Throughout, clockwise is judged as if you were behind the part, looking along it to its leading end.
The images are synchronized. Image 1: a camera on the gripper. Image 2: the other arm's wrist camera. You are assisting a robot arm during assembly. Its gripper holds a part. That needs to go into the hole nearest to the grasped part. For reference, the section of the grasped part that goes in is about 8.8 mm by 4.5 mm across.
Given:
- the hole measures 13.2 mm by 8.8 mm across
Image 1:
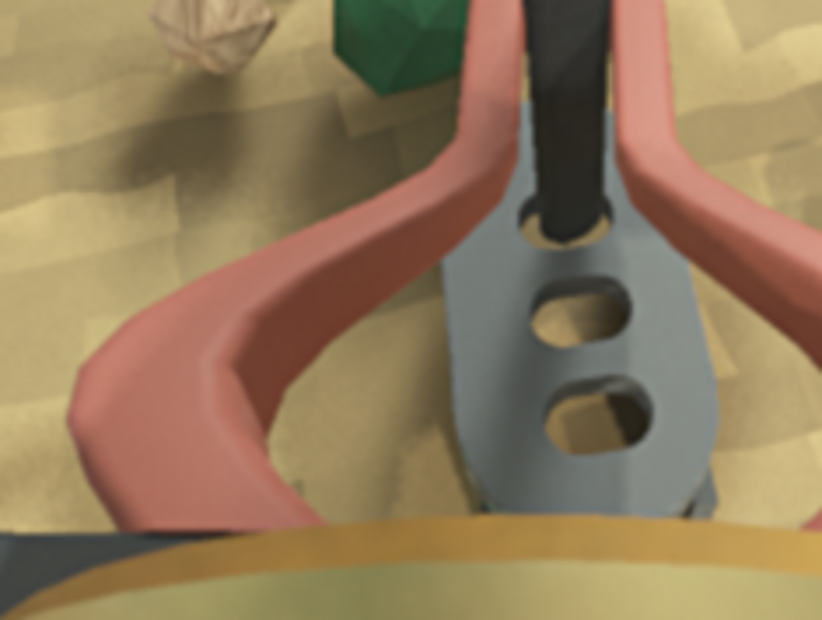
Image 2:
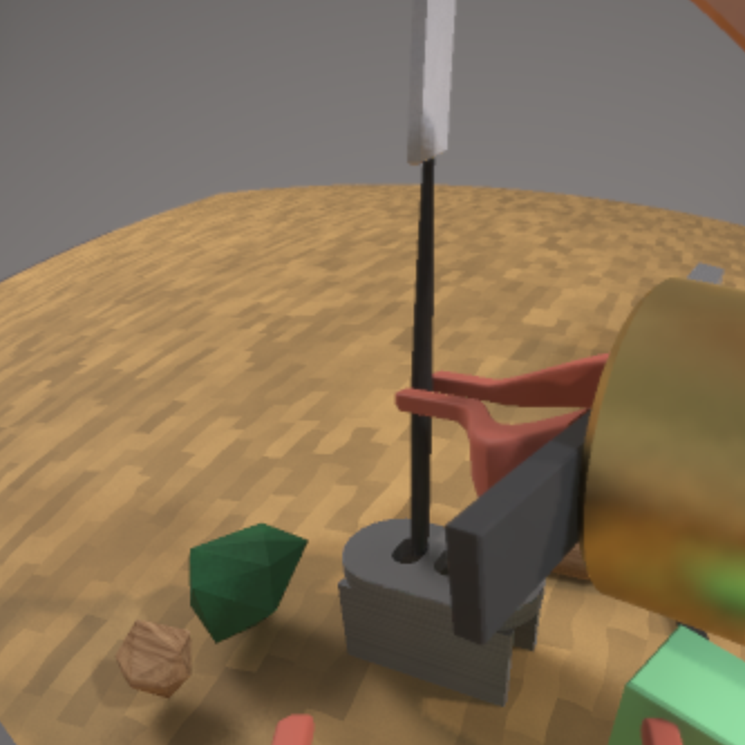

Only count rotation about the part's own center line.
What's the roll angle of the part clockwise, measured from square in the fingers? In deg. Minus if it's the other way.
-25
